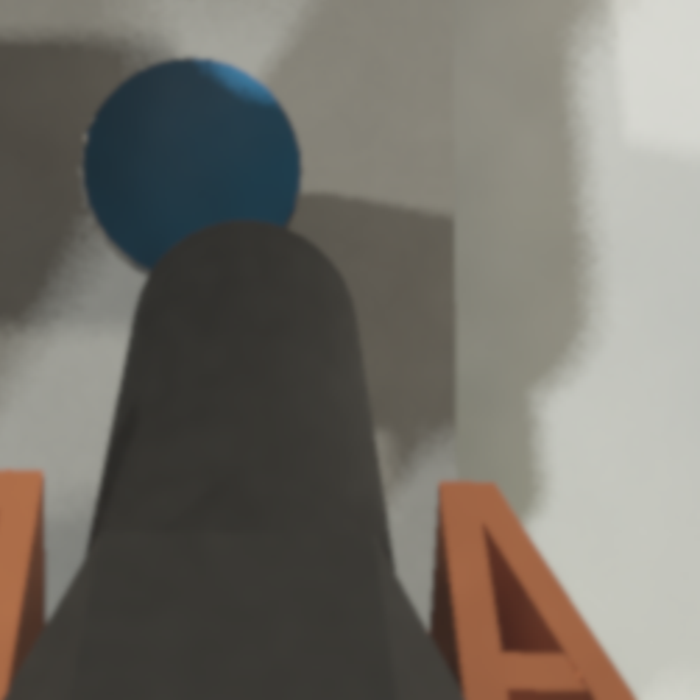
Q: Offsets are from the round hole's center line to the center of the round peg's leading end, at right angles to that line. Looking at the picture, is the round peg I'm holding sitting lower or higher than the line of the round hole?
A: lower

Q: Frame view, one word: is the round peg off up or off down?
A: down

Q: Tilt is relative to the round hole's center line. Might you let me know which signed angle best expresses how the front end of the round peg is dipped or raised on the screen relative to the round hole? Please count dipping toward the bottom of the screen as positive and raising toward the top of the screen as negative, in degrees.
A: -4°

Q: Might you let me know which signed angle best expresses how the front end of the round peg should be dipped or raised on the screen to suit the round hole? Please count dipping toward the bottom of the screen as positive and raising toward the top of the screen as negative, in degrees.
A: +4°

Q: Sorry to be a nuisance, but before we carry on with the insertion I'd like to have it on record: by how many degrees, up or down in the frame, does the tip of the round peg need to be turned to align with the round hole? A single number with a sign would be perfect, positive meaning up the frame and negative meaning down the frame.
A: -4°

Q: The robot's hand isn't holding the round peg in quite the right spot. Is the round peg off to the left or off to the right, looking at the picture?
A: It's off to the right.

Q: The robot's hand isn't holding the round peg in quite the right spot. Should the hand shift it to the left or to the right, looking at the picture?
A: It should shift it to the left.

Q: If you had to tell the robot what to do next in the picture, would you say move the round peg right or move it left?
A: I'd say move it left.
